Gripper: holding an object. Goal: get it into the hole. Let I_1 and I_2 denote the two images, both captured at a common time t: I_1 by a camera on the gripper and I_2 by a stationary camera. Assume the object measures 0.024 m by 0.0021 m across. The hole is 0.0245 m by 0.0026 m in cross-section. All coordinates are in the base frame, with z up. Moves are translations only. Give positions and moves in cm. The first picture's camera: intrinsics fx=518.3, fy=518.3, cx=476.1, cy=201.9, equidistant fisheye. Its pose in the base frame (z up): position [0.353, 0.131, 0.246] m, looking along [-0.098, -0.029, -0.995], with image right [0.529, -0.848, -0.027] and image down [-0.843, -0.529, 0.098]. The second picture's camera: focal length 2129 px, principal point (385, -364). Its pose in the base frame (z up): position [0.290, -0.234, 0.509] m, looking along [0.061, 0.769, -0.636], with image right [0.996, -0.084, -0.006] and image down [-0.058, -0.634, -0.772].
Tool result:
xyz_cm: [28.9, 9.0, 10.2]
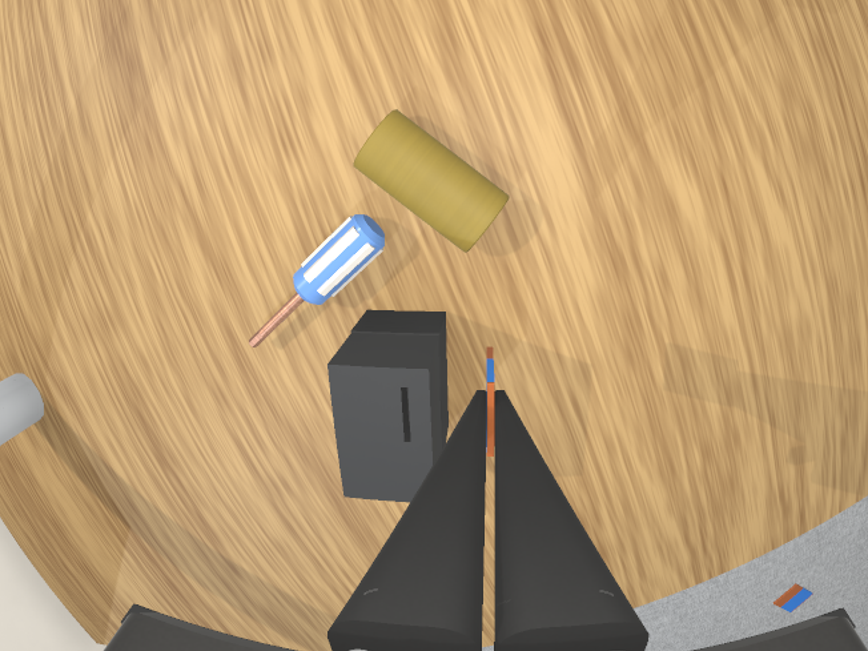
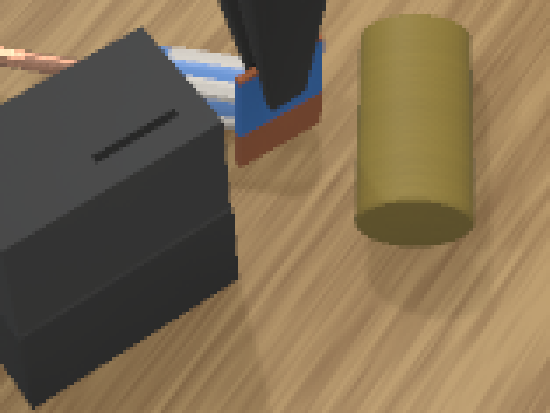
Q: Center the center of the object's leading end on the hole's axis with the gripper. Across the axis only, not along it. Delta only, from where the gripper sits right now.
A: [-3.6, 1.5, 0.0]
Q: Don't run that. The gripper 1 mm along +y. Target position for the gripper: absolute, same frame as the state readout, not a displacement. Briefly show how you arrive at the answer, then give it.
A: Now at [28.9, 9.0, 10.2]
Move by [0.0, 0.1, 0.0]
x: 28.9 + 0.0 = 28.9
y: 9.0 + 0.1 = 9.1
z: 10.2 + 0.0 = 10.2
Answer: [28.9, 9.1, 10.2]
